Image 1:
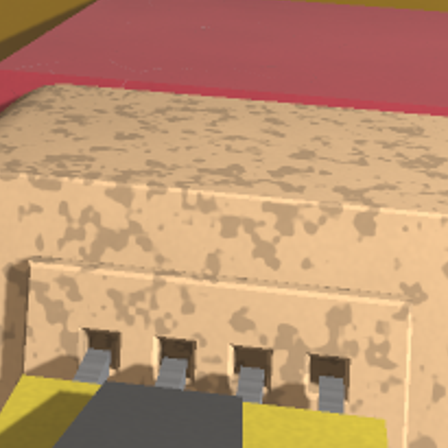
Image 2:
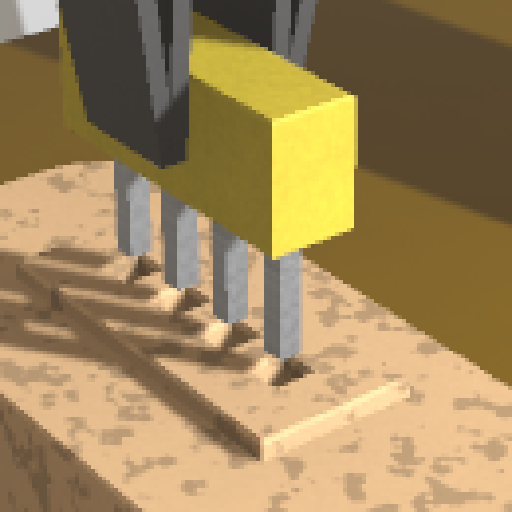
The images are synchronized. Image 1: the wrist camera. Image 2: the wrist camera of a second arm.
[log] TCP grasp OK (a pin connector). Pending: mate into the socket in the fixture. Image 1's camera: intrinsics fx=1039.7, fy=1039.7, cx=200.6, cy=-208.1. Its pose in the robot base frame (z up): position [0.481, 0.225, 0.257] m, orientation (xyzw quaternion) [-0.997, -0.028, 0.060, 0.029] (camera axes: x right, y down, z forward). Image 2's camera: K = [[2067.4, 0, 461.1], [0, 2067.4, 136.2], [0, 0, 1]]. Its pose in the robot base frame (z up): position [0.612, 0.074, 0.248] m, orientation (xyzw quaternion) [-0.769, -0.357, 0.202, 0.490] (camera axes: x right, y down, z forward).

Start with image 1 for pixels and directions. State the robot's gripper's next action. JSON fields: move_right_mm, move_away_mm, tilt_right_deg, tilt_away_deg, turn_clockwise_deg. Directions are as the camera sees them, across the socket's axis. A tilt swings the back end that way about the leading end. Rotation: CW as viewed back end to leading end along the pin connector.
{"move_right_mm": -0.4, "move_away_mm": 0.1, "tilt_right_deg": 0, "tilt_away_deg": 0, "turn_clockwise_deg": 0}
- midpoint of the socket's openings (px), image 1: (211, 365)
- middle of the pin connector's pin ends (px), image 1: (213, 375)
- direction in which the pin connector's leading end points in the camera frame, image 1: [0.12, 0.06, 0.99]
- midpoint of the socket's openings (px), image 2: (203, 316)
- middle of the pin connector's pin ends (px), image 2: (205, 299)
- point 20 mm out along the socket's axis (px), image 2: (200, 127)
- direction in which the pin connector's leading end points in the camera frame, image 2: [-0.04, 0.90, 0.44]
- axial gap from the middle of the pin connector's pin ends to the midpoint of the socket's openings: 2.1 mm
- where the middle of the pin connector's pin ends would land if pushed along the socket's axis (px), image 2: (206, 317)
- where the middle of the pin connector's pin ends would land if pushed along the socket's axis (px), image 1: (215, 365)
